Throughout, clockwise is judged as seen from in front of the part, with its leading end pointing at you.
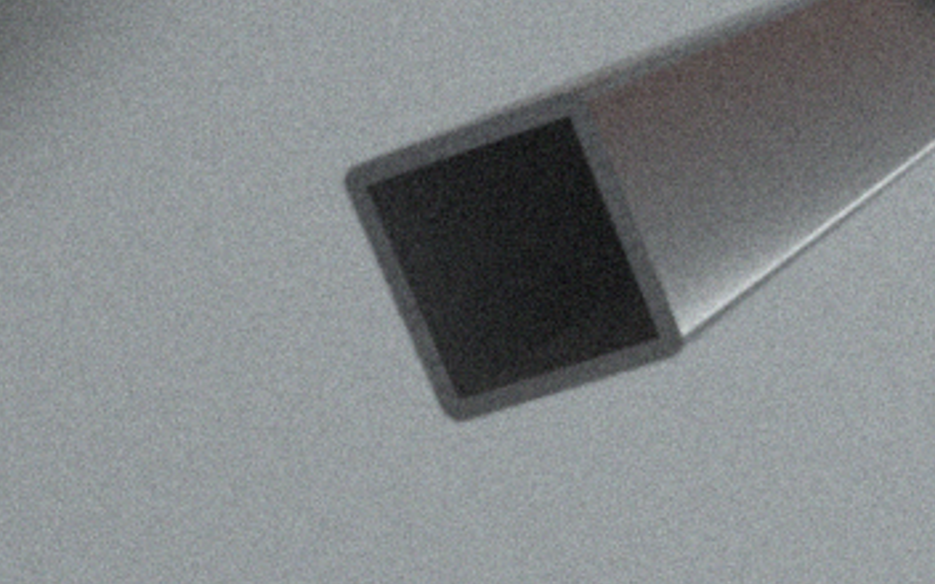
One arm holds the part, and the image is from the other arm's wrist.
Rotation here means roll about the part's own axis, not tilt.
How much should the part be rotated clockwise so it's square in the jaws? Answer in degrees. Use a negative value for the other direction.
-16.8
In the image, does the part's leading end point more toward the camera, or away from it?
toward
